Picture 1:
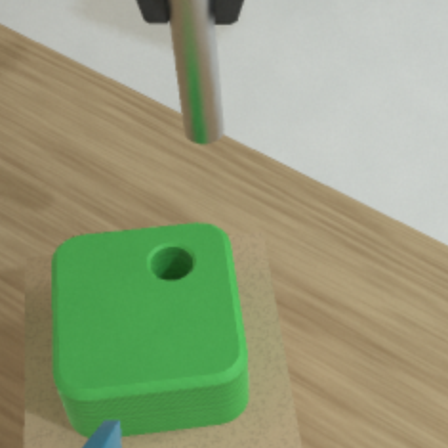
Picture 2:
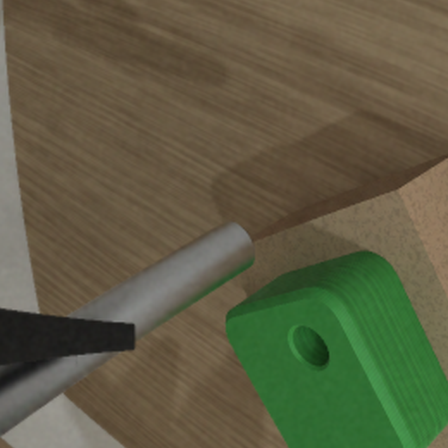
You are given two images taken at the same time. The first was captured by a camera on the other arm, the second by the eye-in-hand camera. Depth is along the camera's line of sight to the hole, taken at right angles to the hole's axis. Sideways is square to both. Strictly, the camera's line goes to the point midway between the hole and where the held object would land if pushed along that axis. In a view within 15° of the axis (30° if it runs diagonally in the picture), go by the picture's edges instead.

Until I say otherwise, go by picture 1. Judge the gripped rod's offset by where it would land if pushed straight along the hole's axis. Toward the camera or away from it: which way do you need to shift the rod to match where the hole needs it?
Toward

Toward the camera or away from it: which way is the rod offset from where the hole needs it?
Away

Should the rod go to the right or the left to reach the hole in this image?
The left
